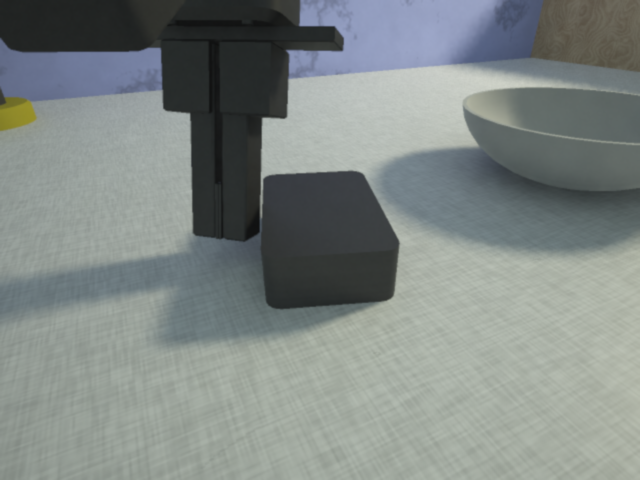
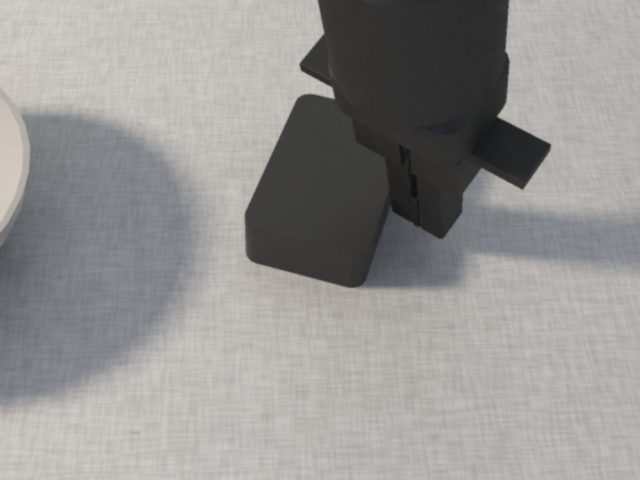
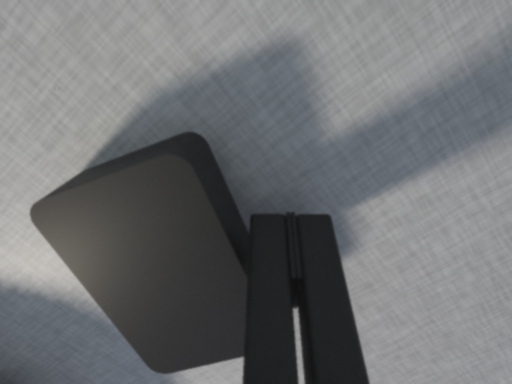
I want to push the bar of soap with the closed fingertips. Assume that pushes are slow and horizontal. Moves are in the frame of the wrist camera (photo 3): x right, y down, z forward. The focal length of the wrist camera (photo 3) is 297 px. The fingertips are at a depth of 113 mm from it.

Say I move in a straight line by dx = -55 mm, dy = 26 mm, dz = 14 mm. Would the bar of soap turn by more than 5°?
Yes
